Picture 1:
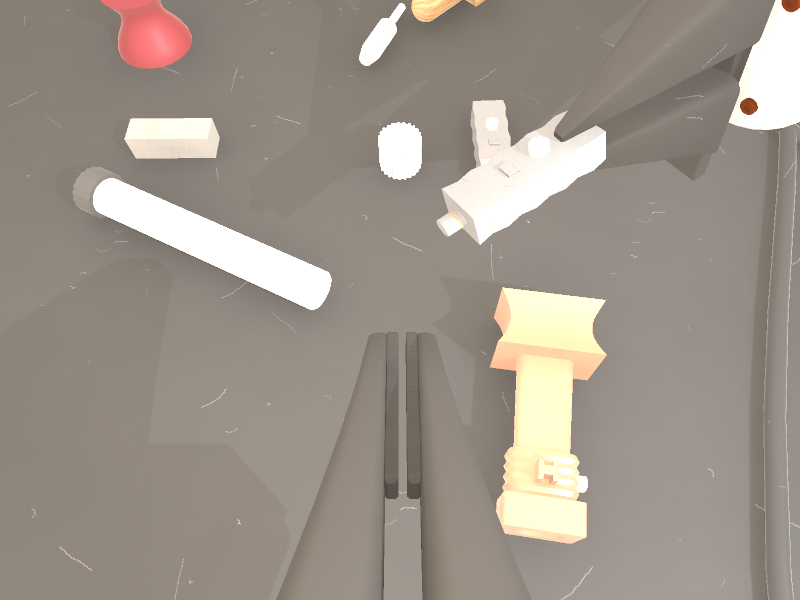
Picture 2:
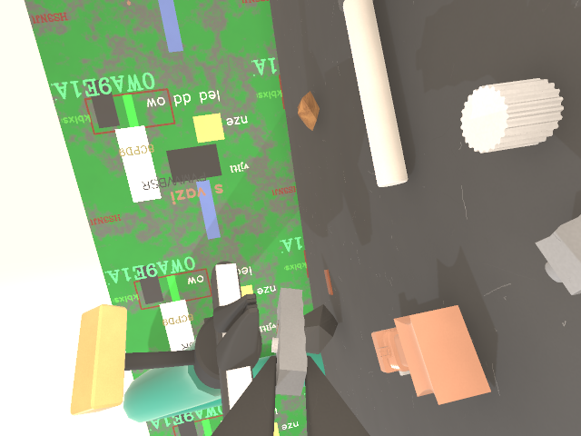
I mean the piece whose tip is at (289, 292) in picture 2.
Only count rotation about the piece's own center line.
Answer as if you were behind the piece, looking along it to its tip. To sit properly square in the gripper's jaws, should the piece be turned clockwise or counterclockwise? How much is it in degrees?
counterclockwise, 8°
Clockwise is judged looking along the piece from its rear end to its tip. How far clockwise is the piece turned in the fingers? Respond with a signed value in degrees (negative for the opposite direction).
8
